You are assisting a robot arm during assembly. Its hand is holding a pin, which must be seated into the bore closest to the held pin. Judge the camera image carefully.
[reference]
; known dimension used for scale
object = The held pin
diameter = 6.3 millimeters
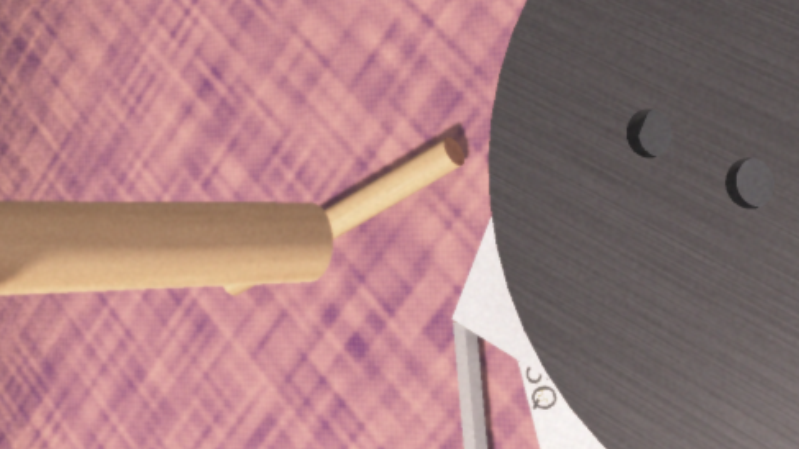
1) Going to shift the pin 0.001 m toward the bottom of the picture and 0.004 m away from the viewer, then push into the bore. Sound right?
No. That move goes the wrong way. Swing the pin's tail end 6 deg toward the bottom of the picture and 15 deg toward the viewer, pivoting on its tip. Move the pin 0.001 m toward the bottom of the picture and 0.004 m toward the viewer. Then slide it straight in.
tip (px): (308, 241)
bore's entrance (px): (749, 183)
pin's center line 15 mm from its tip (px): (143, 244)
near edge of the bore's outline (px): (774, 179)
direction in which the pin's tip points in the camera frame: [0.73, 0.08, 0.67]
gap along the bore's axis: 0.088 m
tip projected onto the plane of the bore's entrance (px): (720, 183)
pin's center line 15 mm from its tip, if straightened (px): (178, 260)
